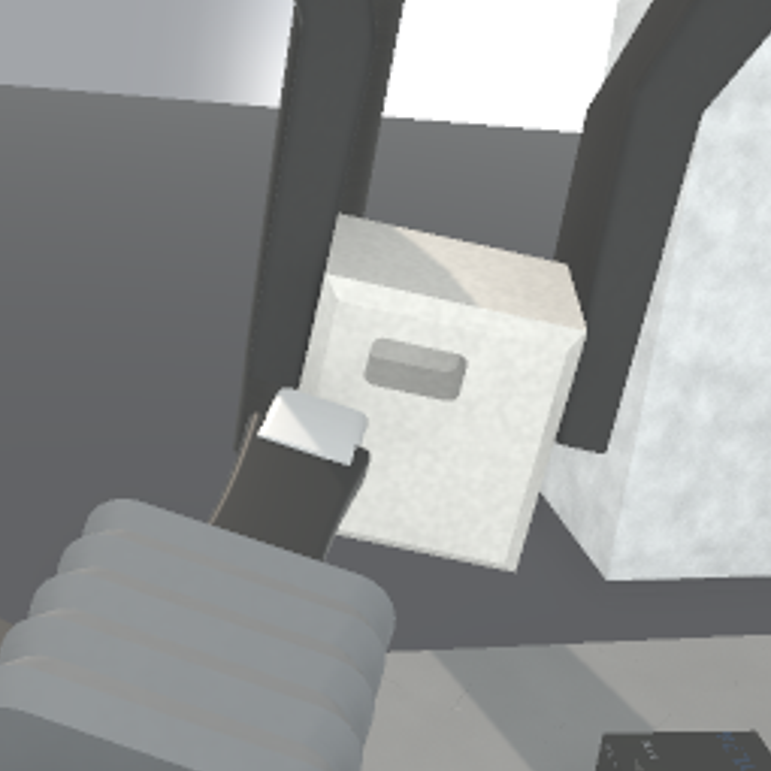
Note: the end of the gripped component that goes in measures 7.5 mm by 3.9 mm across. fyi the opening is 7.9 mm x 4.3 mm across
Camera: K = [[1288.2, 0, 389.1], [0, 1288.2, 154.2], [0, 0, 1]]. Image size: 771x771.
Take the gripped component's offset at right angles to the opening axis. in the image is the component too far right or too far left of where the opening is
too far left
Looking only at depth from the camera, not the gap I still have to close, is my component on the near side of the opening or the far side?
It's on the far side.
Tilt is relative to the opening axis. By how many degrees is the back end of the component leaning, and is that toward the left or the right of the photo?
7°, toward the left.
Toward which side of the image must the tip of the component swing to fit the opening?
Left
